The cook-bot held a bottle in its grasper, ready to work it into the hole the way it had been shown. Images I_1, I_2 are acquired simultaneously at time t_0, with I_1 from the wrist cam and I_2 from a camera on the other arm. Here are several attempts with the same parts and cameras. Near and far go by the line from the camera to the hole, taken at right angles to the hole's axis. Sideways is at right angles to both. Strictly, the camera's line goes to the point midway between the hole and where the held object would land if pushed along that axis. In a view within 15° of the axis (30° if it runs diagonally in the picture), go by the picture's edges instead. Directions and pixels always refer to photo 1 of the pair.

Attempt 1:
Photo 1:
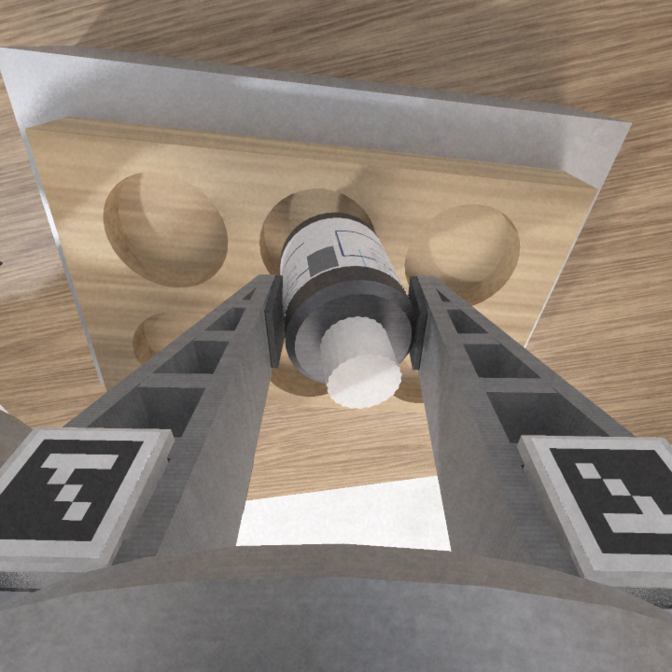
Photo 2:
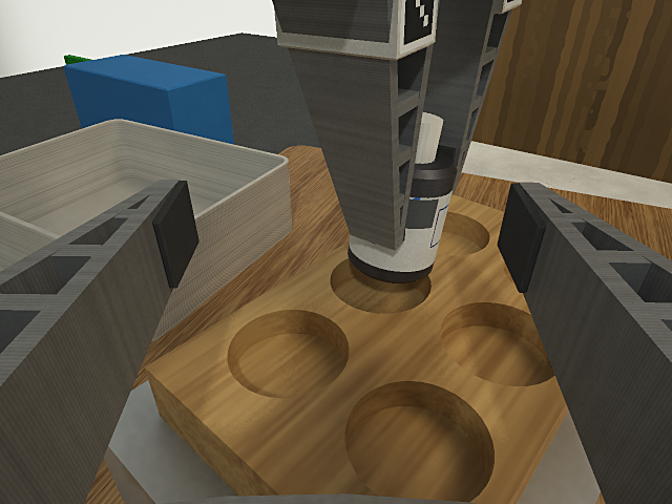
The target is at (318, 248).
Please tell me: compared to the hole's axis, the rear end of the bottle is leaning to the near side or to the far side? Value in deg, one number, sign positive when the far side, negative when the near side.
2.7
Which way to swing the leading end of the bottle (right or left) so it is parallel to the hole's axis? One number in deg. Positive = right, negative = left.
6.9

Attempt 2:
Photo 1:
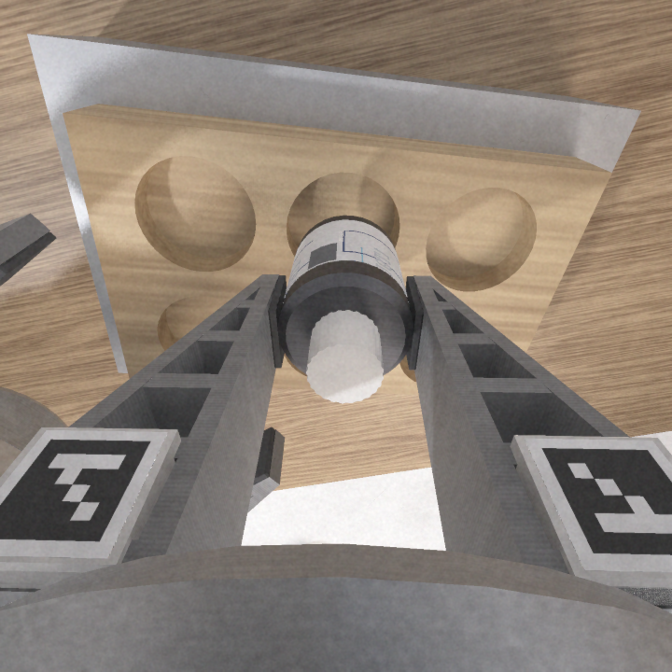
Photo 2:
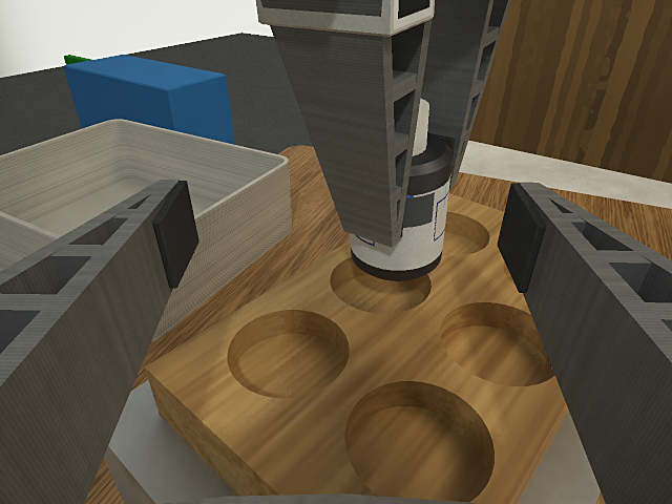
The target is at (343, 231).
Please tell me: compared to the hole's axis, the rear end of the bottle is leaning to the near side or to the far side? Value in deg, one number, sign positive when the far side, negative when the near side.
-1.4
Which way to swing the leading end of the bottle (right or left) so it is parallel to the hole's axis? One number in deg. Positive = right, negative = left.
-3.6

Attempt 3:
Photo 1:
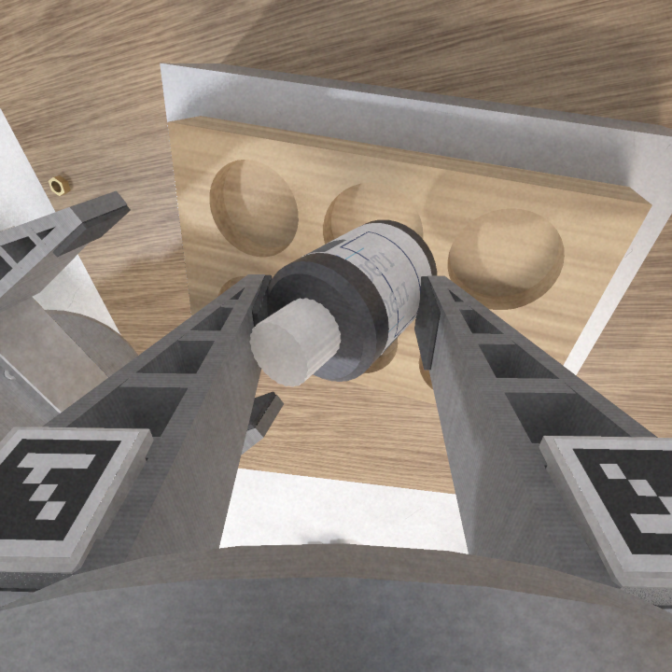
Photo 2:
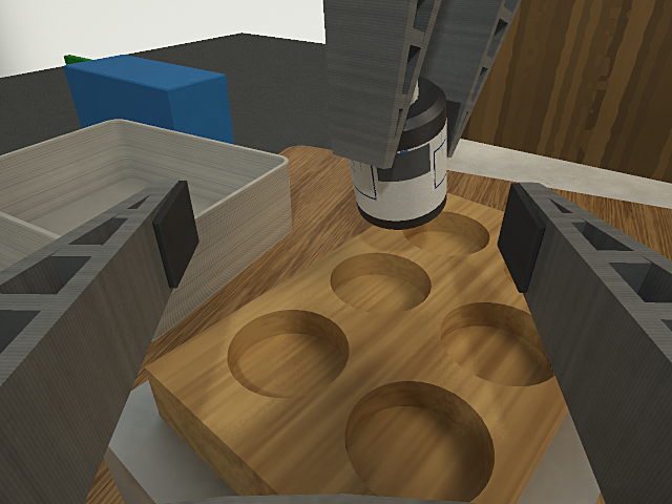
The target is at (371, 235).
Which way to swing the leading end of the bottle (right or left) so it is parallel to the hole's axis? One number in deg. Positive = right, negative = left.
-15.5

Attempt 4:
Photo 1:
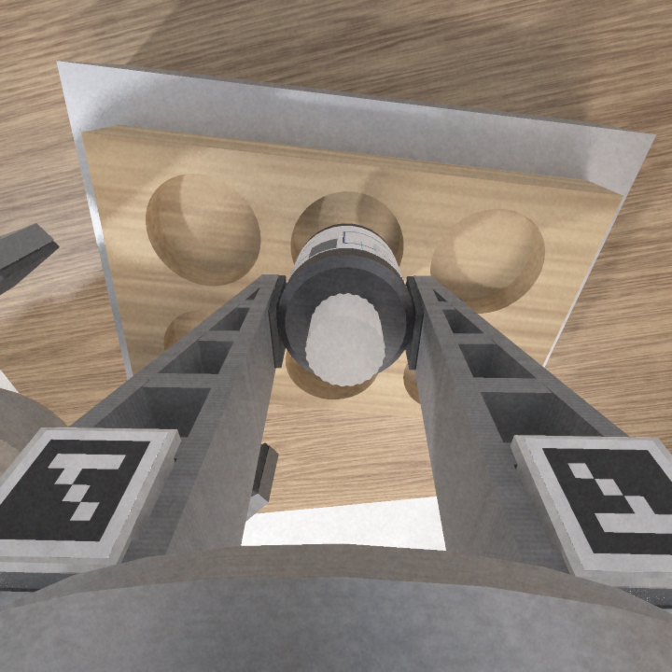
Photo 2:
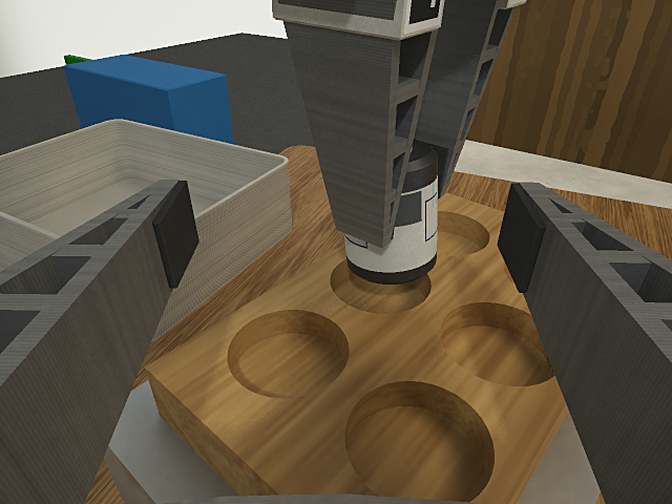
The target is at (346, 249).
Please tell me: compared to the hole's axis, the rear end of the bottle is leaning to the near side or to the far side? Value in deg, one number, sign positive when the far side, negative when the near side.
-7.0
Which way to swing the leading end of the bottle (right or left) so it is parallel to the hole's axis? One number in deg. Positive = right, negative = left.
0.0

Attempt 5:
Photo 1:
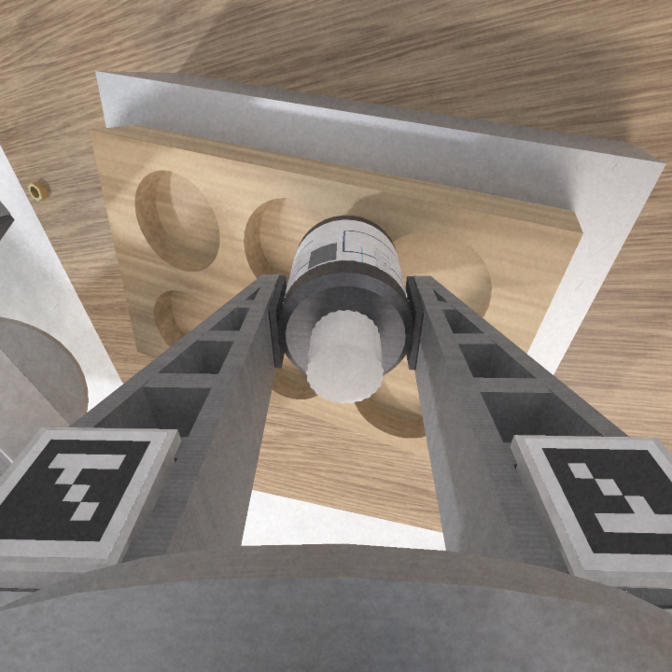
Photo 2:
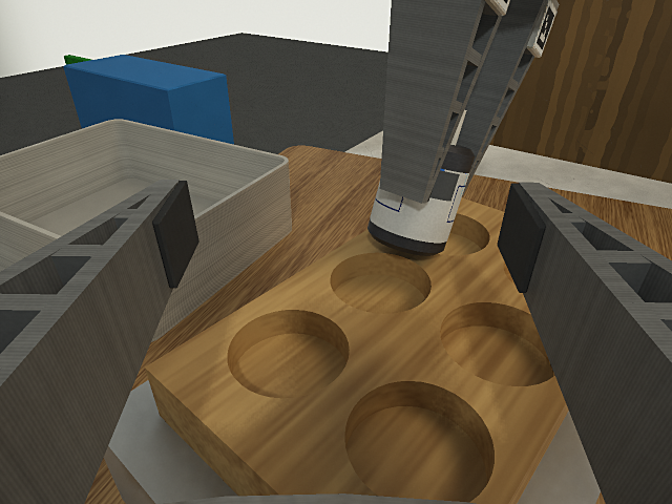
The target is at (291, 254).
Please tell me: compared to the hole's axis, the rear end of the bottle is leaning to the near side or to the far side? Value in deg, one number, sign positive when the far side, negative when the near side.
-12.7
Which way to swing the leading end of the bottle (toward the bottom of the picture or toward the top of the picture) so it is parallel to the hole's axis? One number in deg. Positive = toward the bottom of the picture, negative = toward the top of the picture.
15.5

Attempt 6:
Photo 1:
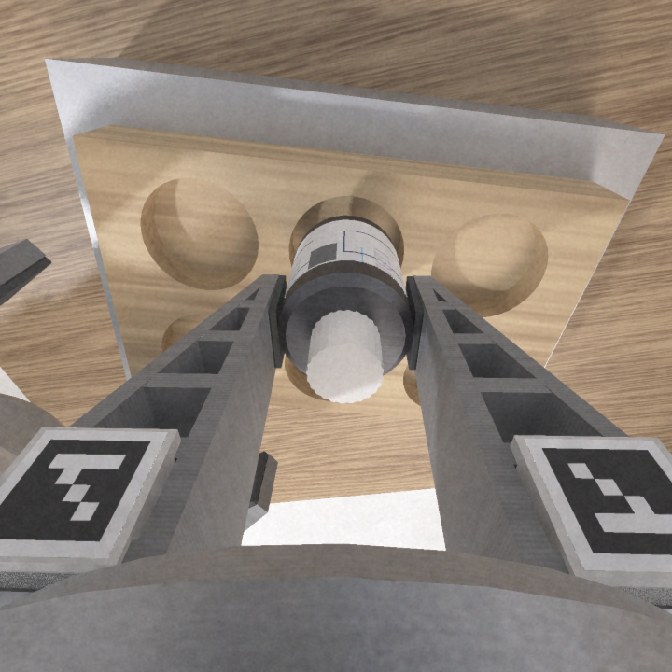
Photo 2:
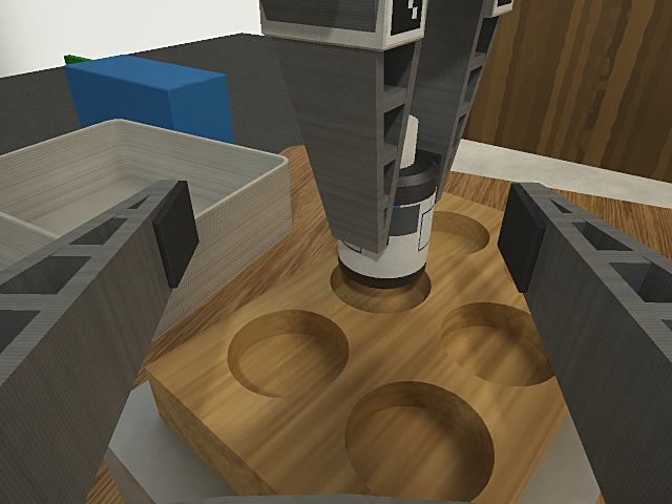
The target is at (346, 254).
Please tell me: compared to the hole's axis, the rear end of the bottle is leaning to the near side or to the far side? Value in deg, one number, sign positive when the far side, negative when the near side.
0.0
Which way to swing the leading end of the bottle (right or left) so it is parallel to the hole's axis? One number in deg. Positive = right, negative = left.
0.0
